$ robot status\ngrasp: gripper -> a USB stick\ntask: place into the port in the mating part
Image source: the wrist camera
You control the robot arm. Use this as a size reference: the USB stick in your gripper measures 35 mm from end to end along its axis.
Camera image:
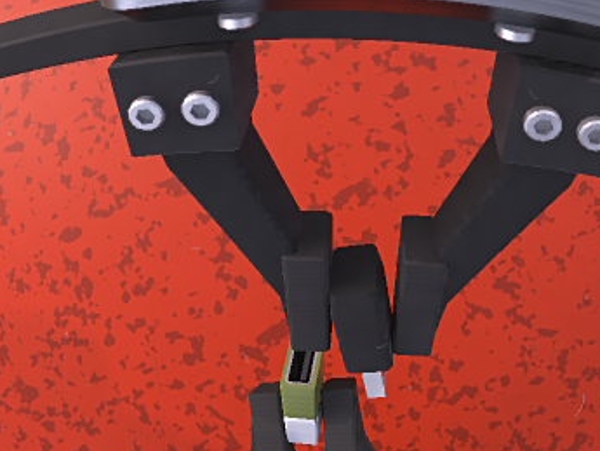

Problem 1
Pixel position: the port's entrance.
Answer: [302, 362]
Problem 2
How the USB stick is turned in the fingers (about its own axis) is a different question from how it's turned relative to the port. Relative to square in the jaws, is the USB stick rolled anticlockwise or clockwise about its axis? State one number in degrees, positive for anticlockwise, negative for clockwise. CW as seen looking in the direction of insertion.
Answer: 0
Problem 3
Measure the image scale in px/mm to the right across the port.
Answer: 4.1
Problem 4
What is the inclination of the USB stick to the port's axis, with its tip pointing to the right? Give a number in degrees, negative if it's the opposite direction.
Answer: 11
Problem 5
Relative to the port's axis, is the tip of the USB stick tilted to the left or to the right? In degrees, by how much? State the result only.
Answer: right, 11°
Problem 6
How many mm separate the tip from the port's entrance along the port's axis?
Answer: 0.6 mm
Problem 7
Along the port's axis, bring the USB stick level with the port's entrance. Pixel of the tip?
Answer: [377, 379]
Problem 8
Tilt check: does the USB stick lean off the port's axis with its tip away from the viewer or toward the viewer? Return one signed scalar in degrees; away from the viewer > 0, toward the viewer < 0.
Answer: -1
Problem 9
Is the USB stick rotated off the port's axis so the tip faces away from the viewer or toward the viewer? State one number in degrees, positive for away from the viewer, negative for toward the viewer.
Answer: -1
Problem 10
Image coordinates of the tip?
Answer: [377, 378]
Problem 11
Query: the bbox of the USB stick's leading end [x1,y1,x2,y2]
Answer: [367, 358, 386, 398]
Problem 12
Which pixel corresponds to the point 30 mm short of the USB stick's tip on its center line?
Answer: [357, 285]
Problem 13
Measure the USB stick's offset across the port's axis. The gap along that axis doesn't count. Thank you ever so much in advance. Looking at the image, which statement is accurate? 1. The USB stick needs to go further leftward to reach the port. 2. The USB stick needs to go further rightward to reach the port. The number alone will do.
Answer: 1
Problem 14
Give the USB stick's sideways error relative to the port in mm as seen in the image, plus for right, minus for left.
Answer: +18.1 mm
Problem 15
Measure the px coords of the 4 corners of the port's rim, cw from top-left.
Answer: [296, 342], [316, 343], [308, 383], [287, 381]
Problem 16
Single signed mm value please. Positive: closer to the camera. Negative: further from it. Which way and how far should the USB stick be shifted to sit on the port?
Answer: -5.5
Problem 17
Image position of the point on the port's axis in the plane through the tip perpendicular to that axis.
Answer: [302, 360]
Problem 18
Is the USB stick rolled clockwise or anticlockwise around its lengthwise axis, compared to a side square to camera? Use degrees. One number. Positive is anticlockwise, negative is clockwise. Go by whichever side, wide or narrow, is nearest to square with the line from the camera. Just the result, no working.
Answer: -10
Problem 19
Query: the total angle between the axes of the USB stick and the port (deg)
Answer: 11°
